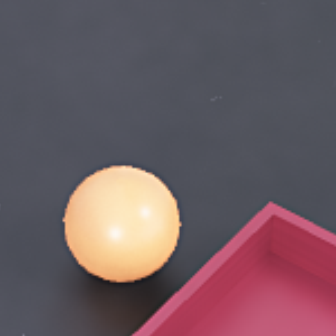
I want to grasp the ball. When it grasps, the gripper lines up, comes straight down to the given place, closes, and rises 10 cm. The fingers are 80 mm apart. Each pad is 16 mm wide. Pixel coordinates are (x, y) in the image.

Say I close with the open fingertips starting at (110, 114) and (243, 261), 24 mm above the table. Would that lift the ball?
No
